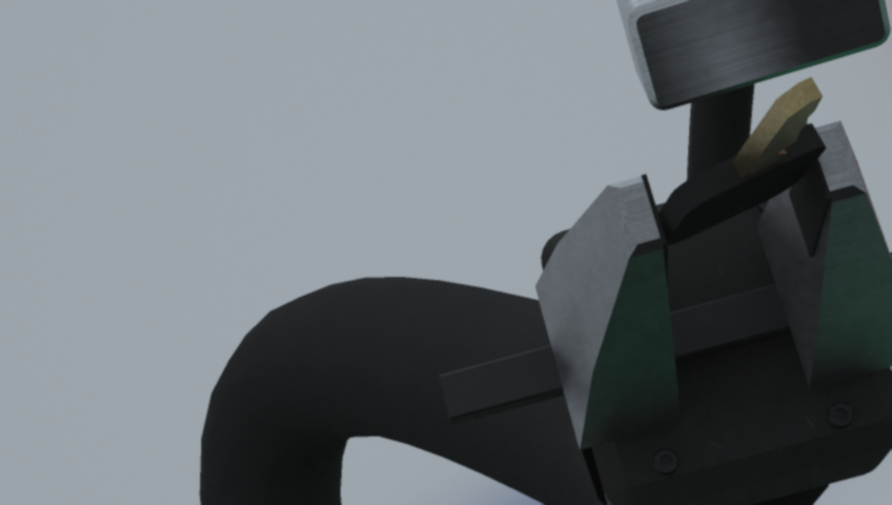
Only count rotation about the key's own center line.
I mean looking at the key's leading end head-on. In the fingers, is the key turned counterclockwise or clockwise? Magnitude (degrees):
12.1 degrees counterclockwise
